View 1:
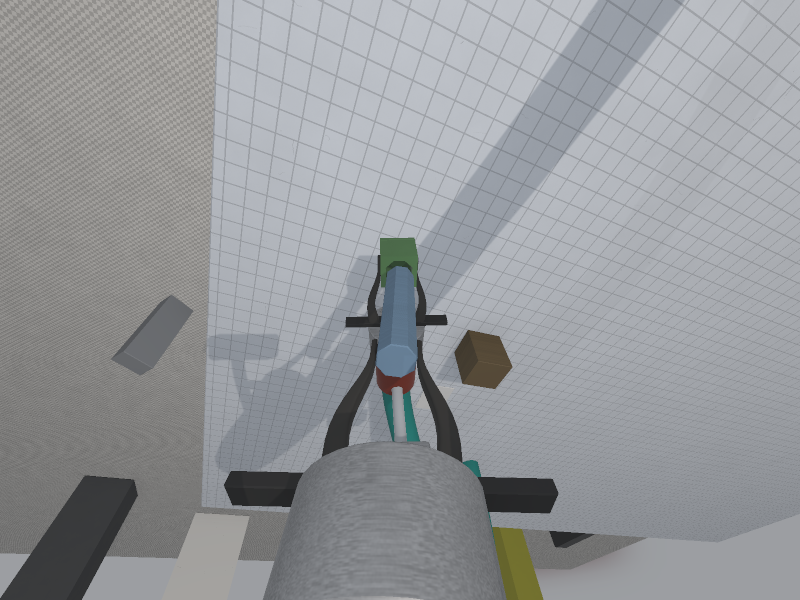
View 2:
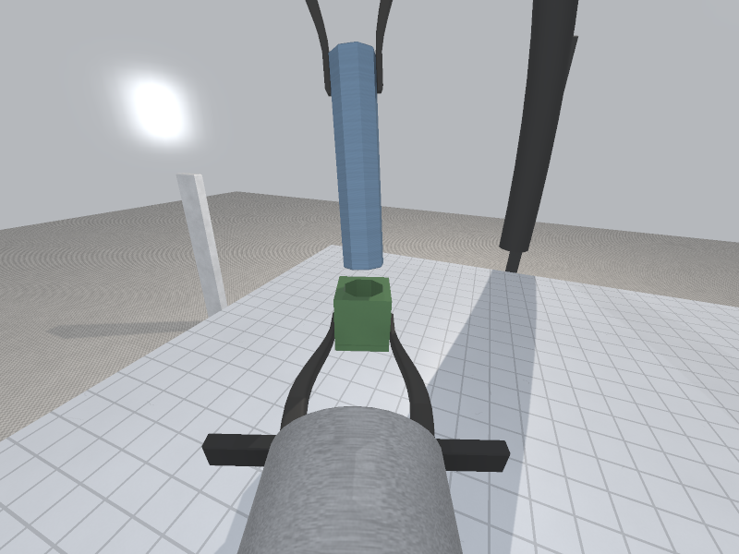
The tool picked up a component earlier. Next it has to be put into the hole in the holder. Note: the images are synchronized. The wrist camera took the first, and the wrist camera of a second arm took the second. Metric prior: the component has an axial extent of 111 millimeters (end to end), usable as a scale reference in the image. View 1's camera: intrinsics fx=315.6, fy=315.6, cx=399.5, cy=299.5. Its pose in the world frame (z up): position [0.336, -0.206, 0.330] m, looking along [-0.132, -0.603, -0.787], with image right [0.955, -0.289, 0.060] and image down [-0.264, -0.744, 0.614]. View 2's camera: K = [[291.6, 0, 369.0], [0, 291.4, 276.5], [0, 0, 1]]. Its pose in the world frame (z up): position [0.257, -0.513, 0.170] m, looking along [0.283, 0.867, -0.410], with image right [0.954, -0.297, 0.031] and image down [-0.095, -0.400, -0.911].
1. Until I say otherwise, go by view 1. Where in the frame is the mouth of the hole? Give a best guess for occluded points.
(399, 272)
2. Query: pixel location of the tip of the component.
(399, 278)
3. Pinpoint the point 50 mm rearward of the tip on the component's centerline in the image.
(398, 307)
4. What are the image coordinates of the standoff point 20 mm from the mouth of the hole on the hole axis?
(400, 285)
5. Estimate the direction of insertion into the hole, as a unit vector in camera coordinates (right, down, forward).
[-0.05, -0.61, 0.79]
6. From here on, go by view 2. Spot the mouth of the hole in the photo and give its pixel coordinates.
(363, 287)
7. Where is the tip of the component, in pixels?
(363, 265)
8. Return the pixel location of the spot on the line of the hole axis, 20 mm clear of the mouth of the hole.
(364, 257)
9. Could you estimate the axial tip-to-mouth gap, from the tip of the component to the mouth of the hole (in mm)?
13.4 mm
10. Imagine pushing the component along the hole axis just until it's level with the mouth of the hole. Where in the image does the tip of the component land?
(363, 285)
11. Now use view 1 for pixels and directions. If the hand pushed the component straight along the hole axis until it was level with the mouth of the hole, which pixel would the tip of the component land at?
(398, 270)
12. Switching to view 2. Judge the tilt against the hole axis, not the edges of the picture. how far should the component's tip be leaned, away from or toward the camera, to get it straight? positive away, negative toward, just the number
+9°
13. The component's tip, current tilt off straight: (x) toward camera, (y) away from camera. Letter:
x
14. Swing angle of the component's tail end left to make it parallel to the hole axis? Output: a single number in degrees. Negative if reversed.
-4
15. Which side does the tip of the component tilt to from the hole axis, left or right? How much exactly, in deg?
right, 4°
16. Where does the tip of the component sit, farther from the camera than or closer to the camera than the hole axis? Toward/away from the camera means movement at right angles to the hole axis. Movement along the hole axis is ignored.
farther
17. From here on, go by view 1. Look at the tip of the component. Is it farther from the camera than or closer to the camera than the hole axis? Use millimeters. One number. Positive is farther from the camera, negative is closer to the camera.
-2.5
